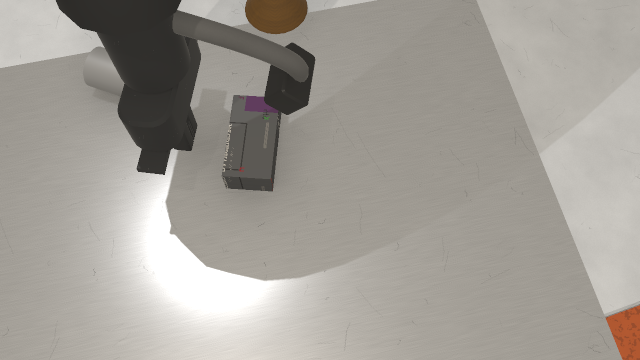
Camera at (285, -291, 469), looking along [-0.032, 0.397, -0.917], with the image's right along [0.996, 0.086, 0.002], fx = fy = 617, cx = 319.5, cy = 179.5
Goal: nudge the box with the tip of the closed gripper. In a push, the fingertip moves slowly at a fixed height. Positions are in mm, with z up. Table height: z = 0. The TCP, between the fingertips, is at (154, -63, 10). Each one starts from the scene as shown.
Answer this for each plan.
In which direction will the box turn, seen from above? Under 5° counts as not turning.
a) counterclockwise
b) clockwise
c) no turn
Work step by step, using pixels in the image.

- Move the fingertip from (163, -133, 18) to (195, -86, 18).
Center of mass: (253, 142)
Path: (179, 213) to (230, 161)
Looking along the push, its line passes 1 mm left of the center of mass.
The fingertip meets that side 54° from head-on, so it slides along it, and the force ends up right of the center of mass.
That turns it counterclockwise.
Answer: a

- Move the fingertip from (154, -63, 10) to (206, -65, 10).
Center of mass: (253, 142)
Path: (185, 136) to (247, 143)
The line of the push goes through the center of mass.
That leaves almost no lever to turn it.
Answer: c

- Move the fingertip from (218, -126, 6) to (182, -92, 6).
Center of mass: (253, 142)
Path: (253, 215) to (215, 172)
Looking along the push, its line passes 39 mm left of the center of mass.
Pushing on the left turns it clockwise.
Answer: b
